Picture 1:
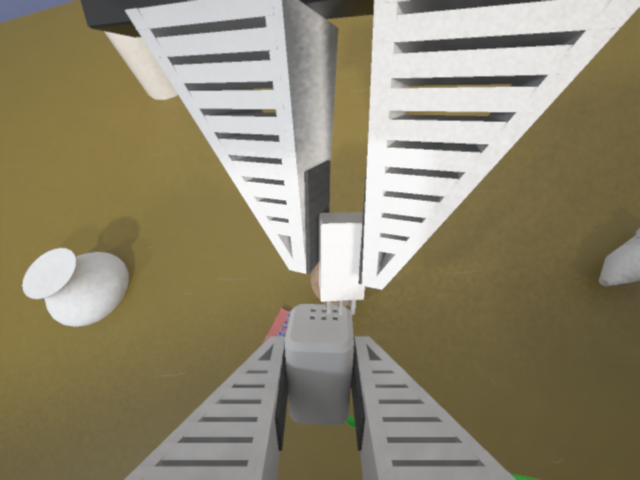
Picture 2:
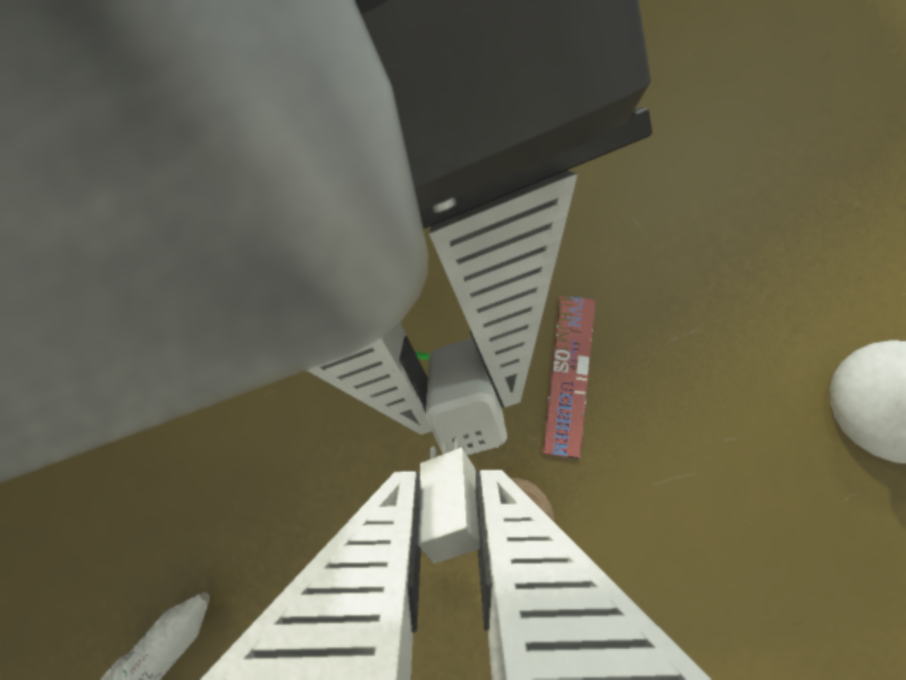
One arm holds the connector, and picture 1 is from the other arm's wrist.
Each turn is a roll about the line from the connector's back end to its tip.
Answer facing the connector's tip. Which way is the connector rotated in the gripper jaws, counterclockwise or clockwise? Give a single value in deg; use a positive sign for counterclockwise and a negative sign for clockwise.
-26

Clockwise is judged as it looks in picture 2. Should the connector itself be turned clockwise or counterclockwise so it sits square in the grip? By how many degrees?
26° clockwise

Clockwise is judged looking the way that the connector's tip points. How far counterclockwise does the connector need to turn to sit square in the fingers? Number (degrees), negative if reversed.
-26
